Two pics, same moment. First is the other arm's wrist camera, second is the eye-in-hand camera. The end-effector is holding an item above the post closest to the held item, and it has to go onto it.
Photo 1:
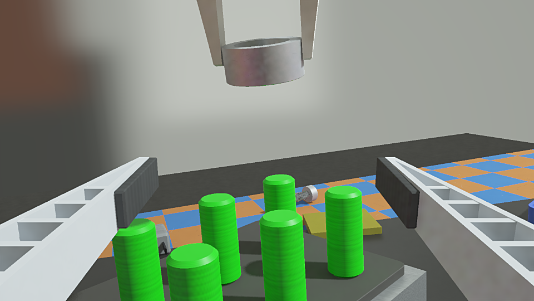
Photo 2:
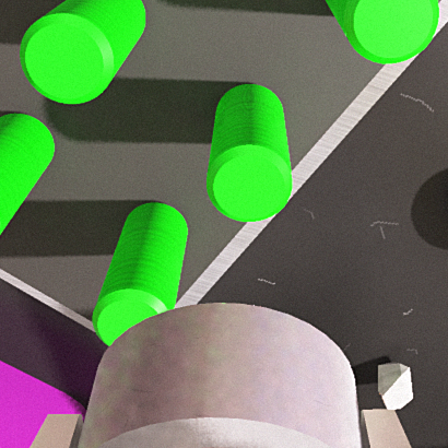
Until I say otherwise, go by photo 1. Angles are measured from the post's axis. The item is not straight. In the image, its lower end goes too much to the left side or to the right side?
right

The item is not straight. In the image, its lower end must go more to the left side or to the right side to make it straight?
left

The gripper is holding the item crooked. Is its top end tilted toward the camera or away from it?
toward

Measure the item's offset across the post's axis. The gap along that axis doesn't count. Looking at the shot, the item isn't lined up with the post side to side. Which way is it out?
Left

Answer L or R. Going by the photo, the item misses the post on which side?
L

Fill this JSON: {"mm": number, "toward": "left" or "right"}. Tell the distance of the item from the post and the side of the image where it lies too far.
{"mm": 3.0, "toward": "left"}

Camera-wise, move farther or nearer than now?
Nearer

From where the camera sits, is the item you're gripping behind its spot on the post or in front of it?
Behind
